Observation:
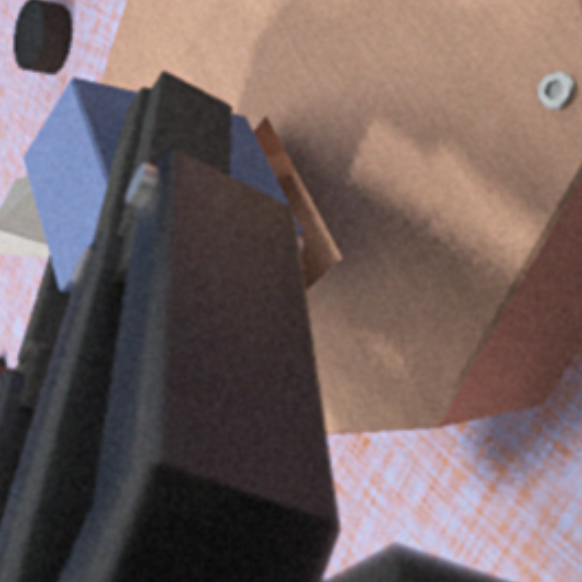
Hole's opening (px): [262, 224]
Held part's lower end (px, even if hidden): [244, 204]
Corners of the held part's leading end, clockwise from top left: [247, 120], [302, 231], [241, 291], [195, 181]
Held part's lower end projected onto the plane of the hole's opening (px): [265, 206]
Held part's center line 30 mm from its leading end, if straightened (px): [105, 194]

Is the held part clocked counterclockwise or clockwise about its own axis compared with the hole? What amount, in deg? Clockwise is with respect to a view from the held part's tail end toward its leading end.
Counterclockwise, 0.1 degrees

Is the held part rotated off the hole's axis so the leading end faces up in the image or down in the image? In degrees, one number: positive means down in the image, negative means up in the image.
2.2

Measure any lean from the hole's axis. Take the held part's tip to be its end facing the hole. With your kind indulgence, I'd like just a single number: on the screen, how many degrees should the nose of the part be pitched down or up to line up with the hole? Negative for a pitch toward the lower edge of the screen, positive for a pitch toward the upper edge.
+2.2°

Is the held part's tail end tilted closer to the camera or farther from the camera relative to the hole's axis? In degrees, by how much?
Closer, 1.1 degrees
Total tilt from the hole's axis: 2.4 degrees
